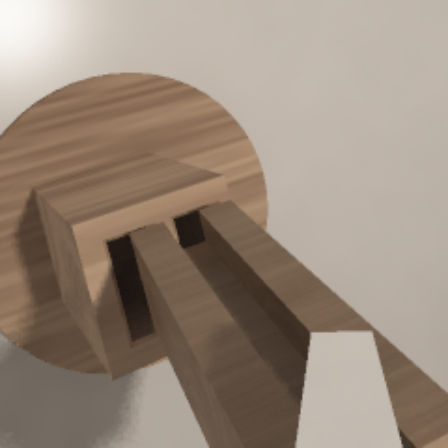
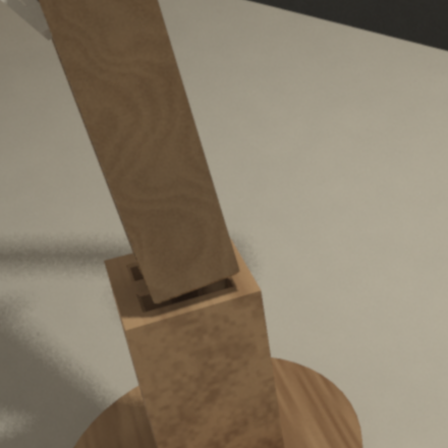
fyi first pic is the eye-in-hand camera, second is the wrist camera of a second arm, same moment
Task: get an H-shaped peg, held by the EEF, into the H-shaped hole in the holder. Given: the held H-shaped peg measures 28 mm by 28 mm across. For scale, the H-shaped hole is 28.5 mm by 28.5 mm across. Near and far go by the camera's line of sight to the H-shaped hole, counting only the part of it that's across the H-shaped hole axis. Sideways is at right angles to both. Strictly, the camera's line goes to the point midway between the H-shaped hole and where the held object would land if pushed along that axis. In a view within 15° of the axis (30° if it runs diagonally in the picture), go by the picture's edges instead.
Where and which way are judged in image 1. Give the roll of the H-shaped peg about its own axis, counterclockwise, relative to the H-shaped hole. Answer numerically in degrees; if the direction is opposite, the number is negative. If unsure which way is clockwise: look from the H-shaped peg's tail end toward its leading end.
1
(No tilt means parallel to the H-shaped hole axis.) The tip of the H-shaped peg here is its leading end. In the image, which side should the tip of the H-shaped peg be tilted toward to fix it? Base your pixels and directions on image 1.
Left
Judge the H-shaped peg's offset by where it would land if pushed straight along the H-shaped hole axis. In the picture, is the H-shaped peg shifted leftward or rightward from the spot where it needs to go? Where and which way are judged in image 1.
It's shifted rightward.
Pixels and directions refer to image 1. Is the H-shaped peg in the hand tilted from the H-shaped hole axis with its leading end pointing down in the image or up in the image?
up
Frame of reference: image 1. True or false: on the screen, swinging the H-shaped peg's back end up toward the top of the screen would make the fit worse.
False
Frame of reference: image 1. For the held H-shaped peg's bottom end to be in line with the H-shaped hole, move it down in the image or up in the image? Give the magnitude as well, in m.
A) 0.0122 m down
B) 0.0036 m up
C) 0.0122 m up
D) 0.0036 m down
D
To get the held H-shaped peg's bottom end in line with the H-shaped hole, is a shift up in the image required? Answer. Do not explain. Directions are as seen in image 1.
no
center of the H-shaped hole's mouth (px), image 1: [170, 273]
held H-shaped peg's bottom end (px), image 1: [191, 261]
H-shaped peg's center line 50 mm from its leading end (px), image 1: [249, 342]
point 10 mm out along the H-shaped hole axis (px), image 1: [182, 282]
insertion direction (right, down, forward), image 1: [-0.48, 0.01, 0.87]
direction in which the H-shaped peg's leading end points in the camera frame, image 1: [-0.41, -0.11, 0.91]
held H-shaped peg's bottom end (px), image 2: [189, 272]
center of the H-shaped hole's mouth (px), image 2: [180, 275]
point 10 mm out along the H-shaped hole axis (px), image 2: [175, 250]
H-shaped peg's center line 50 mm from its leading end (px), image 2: [141, 134]
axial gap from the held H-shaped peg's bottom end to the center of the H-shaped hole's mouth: 0.0039 m
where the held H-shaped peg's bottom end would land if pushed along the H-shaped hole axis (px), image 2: [191, 281]
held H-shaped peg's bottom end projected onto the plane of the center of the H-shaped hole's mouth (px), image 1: [187, 258]
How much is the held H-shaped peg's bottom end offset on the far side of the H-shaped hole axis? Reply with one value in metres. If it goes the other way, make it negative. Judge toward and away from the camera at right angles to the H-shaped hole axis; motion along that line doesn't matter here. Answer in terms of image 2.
-0.0051
